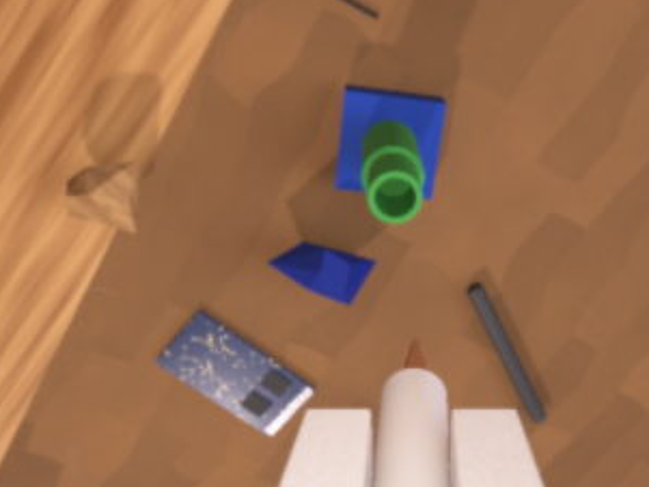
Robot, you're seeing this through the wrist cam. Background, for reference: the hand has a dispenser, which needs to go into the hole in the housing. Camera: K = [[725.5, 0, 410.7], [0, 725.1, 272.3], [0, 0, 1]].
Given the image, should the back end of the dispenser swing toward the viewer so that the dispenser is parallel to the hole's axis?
no
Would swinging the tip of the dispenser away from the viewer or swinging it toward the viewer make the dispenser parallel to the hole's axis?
toward
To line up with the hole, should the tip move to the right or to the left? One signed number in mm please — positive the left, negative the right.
0.7
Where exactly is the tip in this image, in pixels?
[415, 341]
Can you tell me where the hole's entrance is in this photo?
[395, 197]
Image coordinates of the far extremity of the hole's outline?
[397, 217]
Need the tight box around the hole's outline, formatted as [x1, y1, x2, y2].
[374, 177, 416, 217]
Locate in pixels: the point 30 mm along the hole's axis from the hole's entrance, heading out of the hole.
[399, 235]
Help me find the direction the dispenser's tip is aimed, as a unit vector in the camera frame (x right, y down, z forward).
[0.02, -0.34, 0.94]
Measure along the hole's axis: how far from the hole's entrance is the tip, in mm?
83.6 mm
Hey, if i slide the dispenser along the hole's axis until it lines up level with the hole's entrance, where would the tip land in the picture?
[397, 198]
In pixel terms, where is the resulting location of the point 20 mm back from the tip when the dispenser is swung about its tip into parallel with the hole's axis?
[422, 403]
